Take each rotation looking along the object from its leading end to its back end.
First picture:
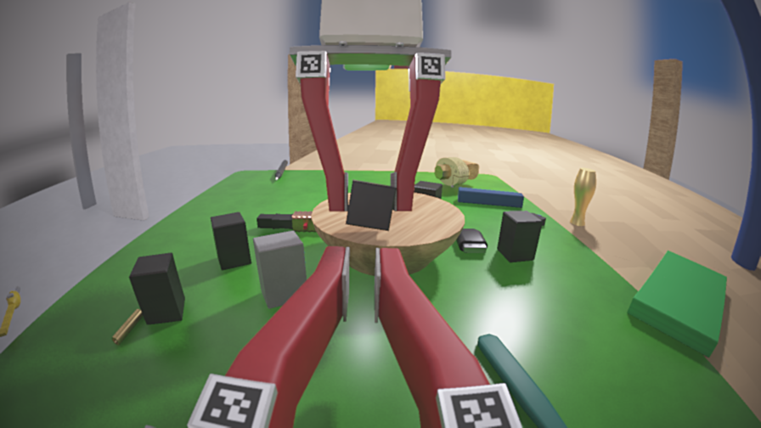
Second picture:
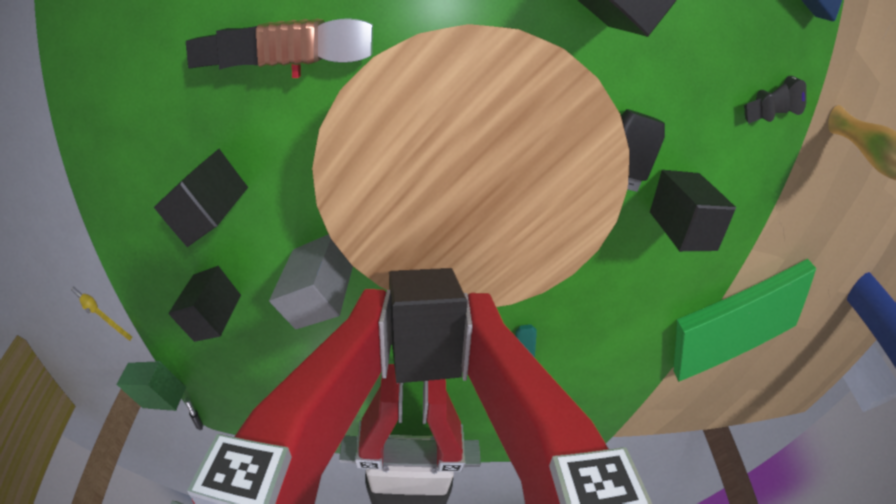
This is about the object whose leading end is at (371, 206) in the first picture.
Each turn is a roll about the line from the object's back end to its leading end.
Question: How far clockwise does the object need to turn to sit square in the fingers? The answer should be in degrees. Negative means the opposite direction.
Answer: -10

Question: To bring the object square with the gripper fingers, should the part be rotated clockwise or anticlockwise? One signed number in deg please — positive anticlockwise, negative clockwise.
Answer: 10

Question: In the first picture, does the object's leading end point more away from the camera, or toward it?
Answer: toward
